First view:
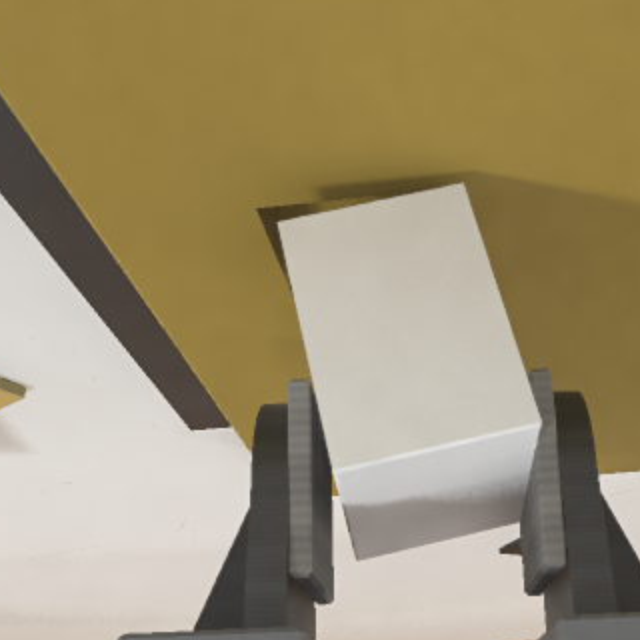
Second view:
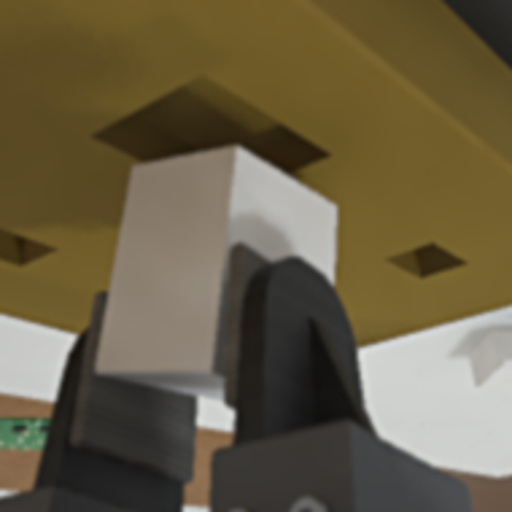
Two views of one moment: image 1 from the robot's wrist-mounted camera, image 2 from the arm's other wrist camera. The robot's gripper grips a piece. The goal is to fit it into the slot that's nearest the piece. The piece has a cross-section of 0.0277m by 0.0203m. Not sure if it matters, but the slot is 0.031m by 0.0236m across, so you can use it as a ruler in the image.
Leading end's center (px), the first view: (378, 273)
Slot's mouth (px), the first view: (377, 270)
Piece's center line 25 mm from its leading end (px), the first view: (428, 461)
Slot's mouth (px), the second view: (215, 146)
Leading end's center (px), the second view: (238, 185)
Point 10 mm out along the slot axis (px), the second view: (215, 204)
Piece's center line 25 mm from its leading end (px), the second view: (220, 352)
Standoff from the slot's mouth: 4.3 mm
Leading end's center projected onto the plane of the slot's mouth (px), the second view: (237, 161)
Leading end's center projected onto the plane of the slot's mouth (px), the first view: (376, 242)

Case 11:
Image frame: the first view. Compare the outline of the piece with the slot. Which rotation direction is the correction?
Counterclockwise

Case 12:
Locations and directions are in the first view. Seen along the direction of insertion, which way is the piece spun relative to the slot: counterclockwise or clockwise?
It's spun clockwise.

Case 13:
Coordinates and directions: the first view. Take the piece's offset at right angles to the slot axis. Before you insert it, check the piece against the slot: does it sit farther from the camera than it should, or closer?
Closer

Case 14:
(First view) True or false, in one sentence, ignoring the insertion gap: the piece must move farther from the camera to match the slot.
True, it must move farther from the camera.

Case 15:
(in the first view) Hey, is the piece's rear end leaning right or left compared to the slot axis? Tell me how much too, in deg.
Right, 11°

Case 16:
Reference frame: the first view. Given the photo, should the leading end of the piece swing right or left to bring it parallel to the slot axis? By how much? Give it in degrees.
Right, 11°

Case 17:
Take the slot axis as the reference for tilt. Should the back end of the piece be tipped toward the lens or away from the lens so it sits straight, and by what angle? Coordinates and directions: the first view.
Away from the lens, 3°

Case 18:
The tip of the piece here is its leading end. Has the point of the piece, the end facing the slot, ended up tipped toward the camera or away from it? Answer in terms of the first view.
Away from it

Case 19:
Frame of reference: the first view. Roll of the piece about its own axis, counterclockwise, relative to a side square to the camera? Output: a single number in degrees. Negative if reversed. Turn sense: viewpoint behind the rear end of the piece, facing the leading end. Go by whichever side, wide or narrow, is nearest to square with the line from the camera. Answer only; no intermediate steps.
-5
